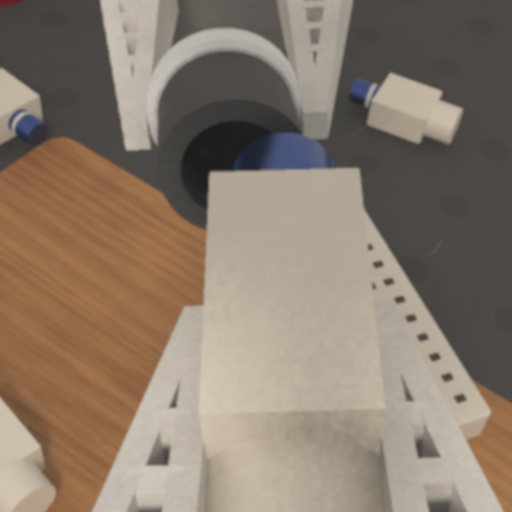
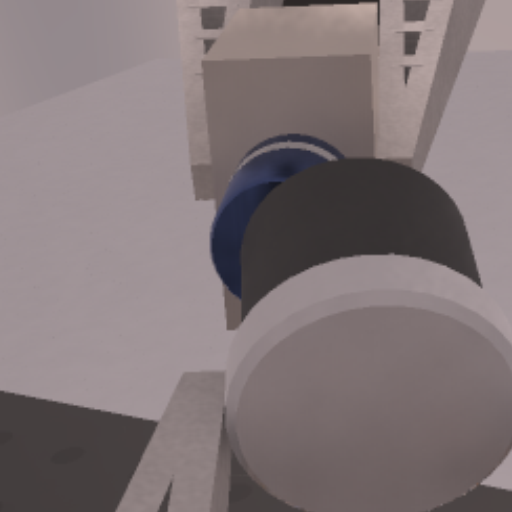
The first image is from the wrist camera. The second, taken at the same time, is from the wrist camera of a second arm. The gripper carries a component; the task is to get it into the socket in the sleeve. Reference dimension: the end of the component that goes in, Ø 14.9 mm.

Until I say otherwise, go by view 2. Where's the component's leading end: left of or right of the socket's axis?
left
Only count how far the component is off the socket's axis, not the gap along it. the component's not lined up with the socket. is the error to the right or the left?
to the left
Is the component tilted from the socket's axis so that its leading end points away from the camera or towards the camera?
towards
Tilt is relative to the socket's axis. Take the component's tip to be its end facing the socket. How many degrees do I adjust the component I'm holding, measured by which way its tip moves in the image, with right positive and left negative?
6°
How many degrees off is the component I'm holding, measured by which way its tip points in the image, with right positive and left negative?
-6°
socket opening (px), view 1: (234, 169)
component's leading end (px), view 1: (283, 169)
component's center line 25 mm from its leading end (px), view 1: (287, 302)
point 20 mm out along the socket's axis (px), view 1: (245, 243)
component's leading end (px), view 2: (282, 249)
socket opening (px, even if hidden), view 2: (355, 258)
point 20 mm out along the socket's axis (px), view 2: (341, 159)
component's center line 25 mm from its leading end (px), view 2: (300, 178)
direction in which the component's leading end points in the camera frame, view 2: [-0.03, 0.41, -0.91]
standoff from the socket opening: 2 mm
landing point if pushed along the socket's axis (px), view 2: (282, 260)
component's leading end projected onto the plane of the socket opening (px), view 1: (282, 162)
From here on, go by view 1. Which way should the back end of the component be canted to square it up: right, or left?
It should be canted right.
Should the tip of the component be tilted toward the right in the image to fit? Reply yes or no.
no
